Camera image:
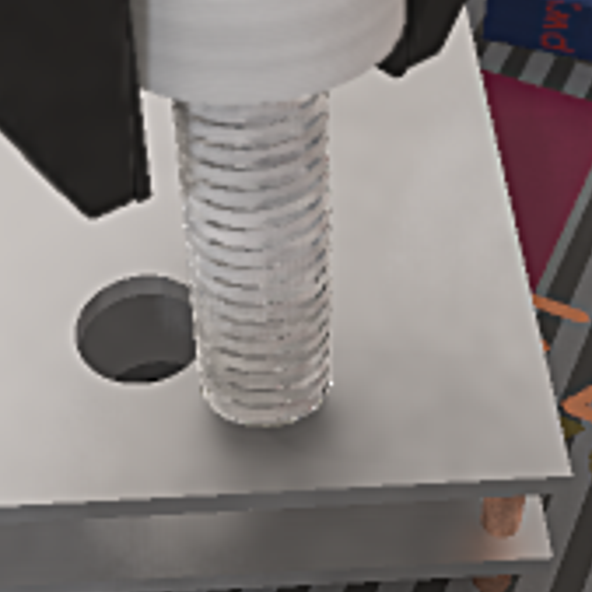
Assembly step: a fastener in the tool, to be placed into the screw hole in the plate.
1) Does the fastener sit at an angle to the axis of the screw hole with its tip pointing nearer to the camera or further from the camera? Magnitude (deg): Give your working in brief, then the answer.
If it were straight, the fastener would be seen about 35° from end-on
It's seen about 44° from end-on
Its back end leans 44 - 35 = 9° further from the camera, so its tip points nearer to the camera
Final answer: Nearer, 9°
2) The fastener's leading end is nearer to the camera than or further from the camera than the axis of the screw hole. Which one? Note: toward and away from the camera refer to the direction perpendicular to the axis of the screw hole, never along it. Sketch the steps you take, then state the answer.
Tip at (265, 379), screw hole at (142, 327)
Gap along the axis ≈ 3.0 mm
Pushed straight in, it lands at (266, 394)
Its miss has a component of 81.7 px nearer to the camera
Scale that way ≈ 6.7 px/mm
Offset = 81.7 / 6.7 = 12.2 mm
Final answer: Nearer
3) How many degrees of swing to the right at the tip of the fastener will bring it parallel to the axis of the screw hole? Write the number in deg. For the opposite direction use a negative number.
1
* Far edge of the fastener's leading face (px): (258, 337)
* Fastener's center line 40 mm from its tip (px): (249, 98)
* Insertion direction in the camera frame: [0.05, 0.70, 0.72]
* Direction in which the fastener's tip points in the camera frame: [0.05, 0.80, 0.59]
